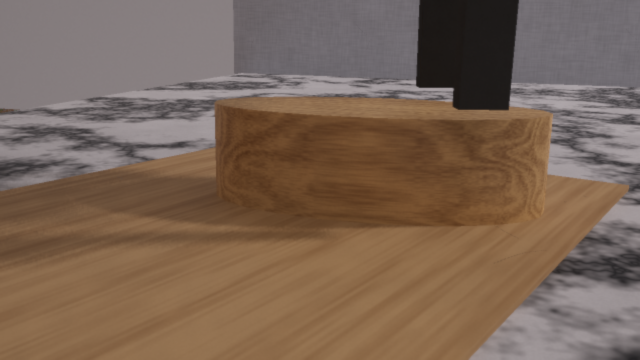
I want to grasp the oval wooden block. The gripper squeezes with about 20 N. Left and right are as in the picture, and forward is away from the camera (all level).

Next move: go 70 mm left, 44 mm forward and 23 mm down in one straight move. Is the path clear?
No
